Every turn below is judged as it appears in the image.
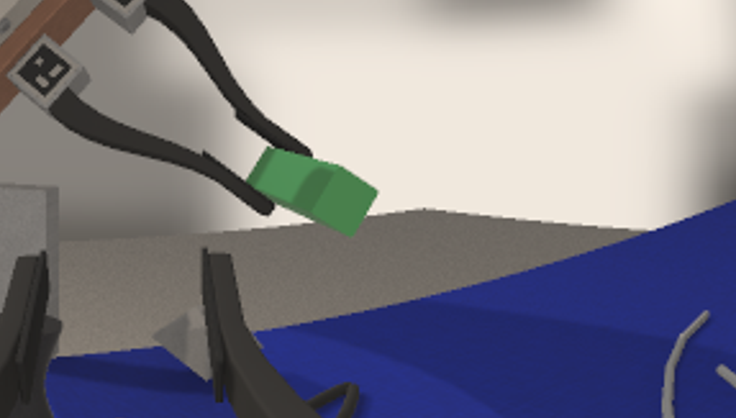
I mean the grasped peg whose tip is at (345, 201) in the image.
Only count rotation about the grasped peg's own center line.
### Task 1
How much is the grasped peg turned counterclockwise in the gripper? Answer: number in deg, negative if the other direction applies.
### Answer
8
